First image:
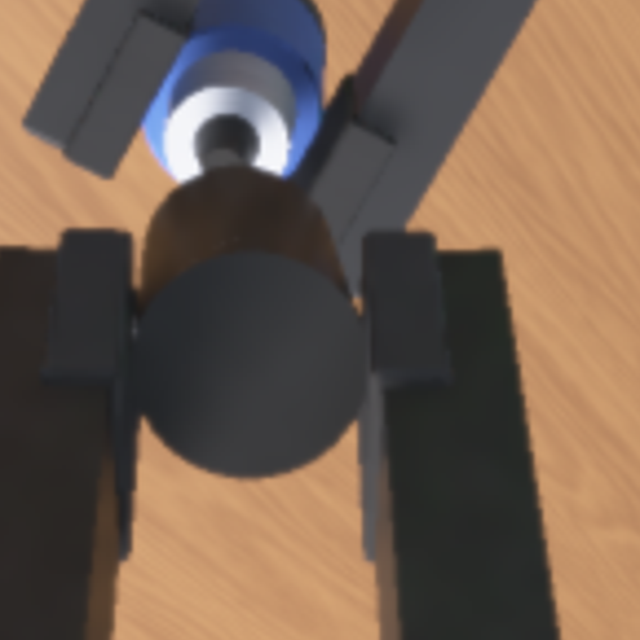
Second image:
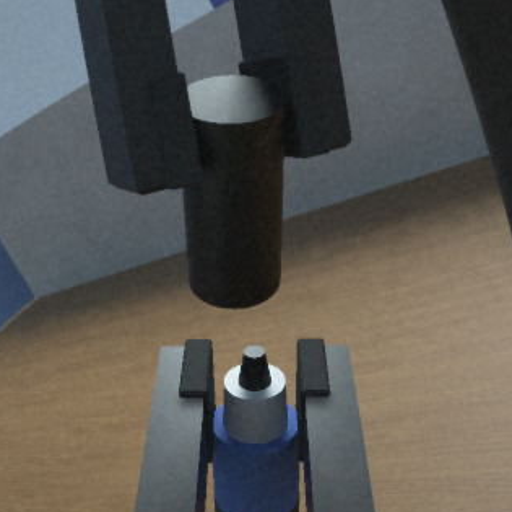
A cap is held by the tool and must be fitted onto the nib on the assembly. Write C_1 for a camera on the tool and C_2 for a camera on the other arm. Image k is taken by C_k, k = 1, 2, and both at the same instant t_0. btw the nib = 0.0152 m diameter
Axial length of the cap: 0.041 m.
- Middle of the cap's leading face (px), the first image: [238, 257]
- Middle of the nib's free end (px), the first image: [222, 168]
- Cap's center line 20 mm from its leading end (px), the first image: [243, 304]
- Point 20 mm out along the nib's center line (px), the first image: [211, 234]
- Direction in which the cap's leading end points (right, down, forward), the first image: [-0.07, -0.04, 1.00]
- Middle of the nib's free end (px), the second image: [254, 351]
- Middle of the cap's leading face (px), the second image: [234, 279]
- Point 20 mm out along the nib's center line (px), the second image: [253, 270]
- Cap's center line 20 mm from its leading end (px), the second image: [233, 198]
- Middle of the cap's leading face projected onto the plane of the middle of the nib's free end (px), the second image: [236, 345]
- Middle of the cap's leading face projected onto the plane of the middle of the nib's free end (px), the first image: [245, 201]

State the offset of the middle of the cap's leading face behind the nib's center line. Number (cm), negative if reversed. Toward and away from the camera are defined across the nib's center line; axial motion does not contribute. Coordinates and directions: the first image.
+0.3

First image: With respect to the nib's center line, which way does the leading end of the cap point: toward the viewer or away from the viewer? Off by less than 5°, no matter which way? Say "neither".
Away

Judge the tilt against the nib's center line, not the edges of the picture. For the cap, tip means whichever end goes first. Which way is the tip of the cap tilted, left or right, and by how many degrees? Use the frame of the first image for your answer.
Left, 3 degrees

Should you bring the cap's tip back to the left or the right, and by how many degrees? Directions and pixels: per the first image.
The right, 3°
